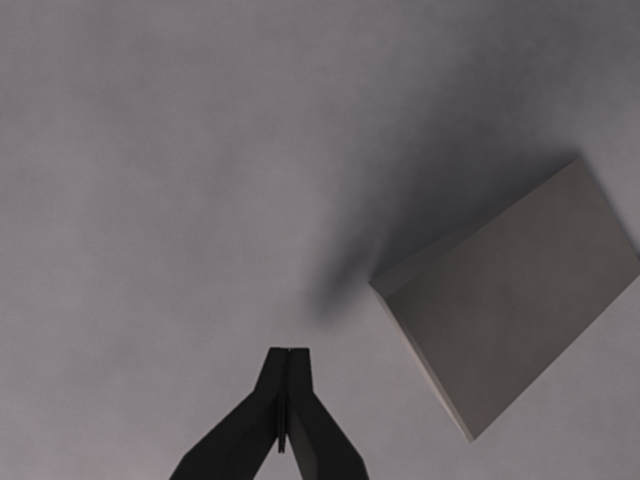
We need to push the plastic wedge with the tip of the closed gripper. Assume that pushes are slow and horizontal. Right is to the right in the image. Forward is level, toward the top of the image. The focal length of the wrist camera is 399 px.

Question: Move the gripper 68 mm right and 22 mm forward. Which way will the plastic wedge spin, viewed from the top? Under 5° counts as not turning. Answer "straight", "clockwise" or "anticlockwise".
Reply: straight
